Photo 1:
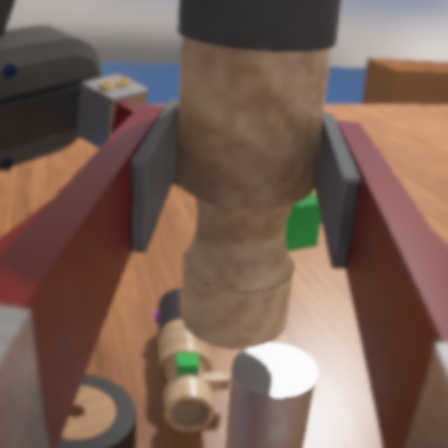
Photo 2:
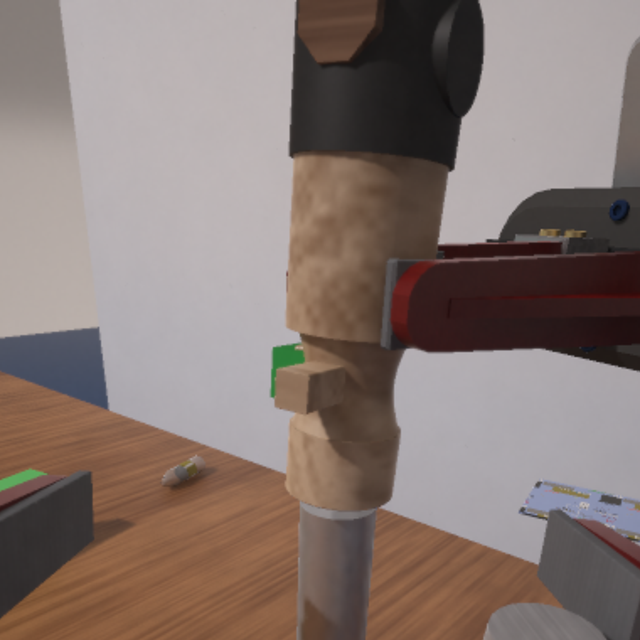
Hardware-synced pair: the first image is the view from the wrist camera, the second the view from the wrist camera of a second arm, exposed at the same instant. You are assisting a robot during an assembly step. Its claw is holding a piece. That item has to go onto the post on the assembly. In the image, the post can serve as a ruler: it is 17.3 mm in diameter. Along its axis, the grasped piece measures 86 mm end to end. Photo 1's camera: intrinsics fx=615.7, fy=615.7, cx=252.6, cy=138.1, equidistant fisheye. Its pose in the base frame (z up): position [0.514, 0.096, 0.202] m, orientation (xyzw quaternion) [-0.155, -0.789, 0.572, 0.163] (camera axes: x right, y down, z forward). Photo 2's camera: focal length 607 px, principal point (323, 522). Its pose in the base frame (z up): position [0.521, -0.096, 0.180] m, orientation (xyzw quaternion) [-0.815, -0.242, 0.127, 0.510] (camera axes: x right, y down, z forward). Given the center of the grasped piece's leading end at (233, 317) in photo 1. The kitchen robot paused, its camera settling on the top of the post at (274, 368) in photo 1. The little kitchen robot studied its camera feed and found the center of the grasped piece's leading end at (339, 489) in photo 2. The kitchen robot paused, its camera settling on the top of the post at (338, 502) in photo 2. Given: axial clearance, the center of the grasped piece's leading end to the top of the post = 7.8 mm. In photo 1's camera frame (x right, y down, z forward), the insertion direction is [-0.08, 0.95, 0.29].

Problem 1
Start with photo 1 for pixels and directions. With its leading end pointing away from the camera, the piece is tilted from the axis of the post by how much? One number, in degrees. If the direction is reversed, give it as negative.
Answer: 3
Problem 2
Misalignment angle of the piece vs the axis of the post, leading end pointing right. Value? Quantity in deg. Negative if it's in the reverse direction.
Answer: 0
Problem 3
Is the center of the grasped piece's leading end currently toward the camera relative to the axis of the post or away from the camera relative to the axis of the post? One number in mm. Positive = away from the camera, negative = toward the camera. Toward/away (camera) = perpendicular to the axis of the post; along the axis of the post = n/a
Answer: 5.8
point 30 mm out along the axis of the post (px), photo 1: (290, 237)
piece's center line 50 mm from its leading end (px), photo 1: (253, 76)
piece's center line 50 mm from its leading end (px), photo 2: (366, 212)
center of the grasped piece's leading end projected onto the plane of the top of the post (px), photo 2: (337, 524)
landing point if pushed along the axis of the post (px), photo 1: (231, 347)
